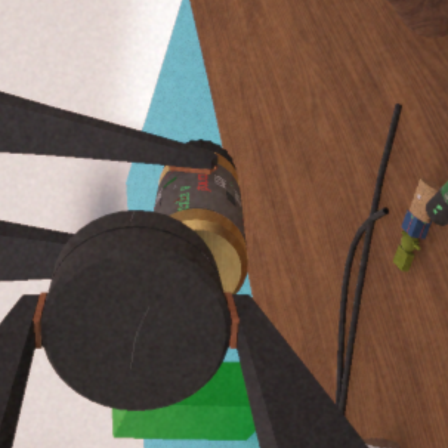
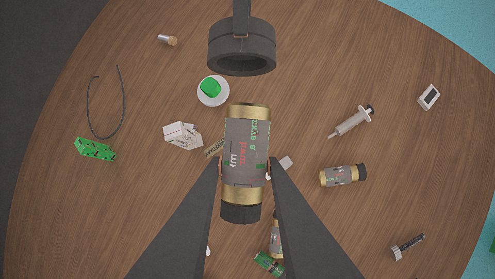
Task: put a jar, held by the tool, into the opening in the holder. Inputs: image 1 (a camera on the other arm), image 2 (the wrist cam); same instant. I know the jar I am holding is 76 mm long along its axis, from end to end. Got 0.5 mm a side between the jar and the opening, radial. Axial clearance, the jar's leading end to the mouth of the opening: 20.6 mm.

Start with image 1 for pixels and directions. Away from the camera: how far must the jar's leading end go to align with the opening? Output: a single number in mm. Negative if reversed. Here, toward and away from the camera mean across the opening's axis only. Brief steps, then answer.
Image 1: leading end at (196, 270), opening at (136, 288)
Image 2: leading end at (249, 104), opening at (241, 66)
Let g be the gap along the axis, d the offset away from image 1's camera, and s the offset to the right in image 1
s ≈ 16.2 mm
In image 1 it looks 5.1 mm out along the axis: 0.44 g - 0.89 d + 0.1 s = 5.1
In image 2 it looks 25.1 mm out along the axis: 0.94 g + 0.02 d + 0.35 s = 25.1
Solving: g = 20.5 mm, d = 6.2 mm
=> -6.2
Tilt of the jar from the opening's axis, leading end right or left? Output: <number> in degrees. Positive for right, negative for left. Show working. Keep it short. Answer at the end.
Leading end at (196, 270)
50 mm back along its center line: (198, 200)
If it were straight, that would be at (184, 210)
The difference has a component of 15.2 px right
At about 2.88 px/mm, that's 15.2 / 2.88 = 5.3 mm
Its tail end leans asin(5.3 / 50) = 6° that way, so its leading end points left
=> -6
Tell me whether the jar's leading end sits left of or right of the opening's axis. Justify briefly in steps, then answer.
Leading end at (196, 270), opening at (136, 288)
Gap along the axis ≈ 20.6 mm
Pushed straight in, it lands at (202, 304)
Its miss has a component of 64.7 px right
Scale that way ≈ 4.0 px/mm
Offset = 64.7 / 4.0 = 16.2 mm
=> Right
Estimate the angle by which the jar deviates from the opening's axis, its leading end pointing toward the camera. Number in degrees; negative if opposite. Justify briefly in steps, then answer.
Leading end at (196, 270)
50 mm back along its center line: (198, 200)
If it were straight, that would be at (184, 210)
The difference has a component of 9.4 px toward the camera
At about 2.72 px/mm, that's 9.4 / 2.72 = 3.5 mm
Its tail end leans asin(3.5 / 50) = 4° that way, so its leading end points away from the camera
=> -4
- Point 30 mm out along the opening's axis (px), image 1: (136, 243)
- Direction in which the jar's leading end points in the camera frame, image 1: [-0.10, 0.47, -0.88]
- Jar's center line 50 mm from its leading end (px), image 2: (243, 180)
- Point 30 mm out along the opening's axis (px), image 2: (241, 115)
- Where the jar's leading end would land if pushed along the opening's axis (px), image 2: (249, 75)
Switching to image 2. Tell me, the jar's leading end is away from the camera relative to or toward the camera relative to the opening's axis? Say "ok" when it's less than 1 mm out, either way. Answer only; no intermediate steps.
Away
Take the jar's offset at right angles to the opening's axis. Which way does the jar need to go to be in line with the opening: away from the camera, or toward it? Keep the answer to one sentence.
It needs to go toward the camera.
